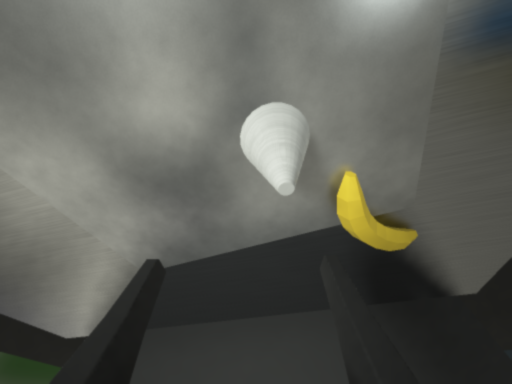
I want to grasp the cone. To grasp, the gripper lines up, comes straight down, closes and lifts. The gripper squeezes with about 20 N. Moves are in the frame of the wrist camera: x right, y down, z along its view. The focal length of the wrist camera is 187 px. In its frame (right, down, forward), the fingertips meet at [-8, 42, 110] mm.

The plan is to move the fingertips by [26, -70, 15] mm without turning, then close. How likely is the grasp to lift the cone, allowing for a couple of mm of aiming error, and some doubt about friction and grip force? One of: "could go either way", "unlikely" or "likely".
unlikely

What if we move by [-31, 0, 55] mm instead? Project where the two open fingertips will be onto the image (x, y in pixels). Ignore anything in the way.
[158, 241] and [264, 238]

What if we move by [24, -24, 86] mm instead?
[226, 210] and [316, 208]

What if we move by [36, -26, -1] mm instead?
[224, 221] and [385, 217]

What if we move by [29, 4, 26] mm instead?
[220, 257] and [349, 254]
